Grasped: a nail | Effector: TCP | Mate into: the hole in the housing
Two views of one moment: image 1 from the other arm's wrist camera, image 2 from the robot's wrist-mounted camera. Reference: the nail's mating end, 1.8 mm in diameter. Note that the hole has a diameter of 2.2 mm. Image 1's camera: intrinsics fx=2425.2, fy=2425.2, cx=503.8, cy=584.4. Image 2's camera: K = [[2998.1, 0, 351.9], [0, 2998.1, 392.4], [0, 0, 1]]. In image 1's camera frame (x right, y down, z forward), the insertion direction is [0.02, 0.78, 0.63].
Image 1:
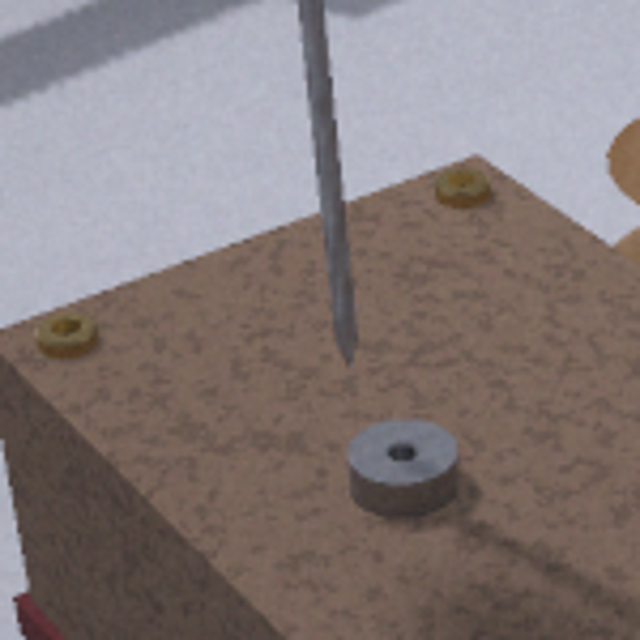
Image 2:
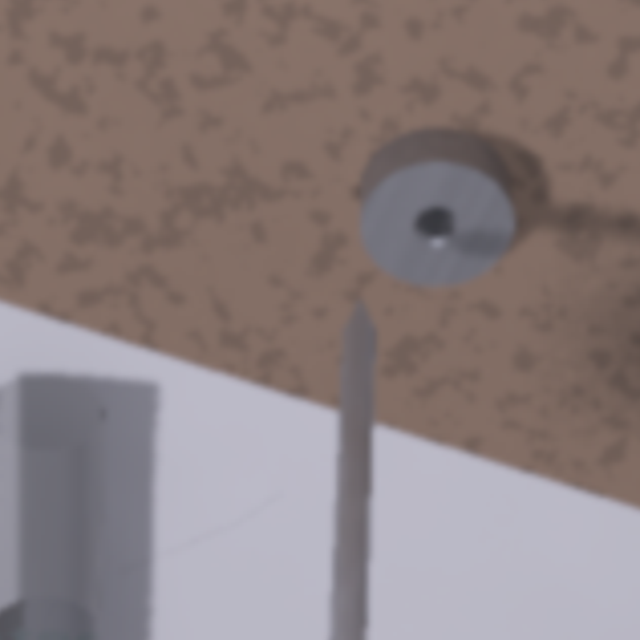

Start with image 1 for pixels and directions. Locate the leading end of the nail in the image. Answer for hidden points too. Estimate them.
(349, 368)
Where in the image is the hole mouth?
(402, 451)
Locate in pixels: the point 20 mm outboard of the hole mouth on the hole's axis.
(389, 229)
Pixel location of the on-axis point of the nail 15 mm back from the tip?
(331, 198)
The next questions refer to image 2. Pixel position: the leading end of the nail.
(360, 301)
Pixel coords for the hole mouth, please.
(436, 225)
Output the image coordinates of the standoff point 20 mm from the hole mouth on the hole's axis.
(445, 458)
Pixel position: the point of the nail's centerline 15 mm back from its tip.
(353, 485)
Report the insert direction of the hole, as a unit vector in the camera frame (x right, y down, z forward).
[0.00, -0.64, 0.77]
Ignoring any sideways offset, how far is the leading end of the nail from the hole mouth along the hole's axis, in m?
0.0065 m
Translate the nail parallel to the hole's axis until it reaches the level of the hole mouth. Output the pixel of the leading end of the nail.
(360, 229)
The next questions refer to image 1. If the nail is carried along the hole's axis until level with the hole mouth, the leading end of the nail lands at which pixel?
(354, 437)
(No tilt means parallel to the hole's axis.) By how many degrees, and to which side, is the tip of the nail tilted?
2° to the right
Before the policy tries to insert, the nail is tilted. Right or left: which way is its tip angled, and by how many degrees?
Right, 2 degrees
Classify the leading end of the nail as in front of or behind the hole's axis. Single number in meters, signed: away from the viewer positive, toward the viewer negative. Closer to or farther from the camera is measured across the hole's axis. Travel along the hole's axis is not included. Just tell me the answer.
0.0023
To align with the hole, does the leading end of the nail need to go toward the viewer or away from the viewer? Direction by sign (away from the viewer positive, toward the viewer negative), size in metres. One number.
-0.0023
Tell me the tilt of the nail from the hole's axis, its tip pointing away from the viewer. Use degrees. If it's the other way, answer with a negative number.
0
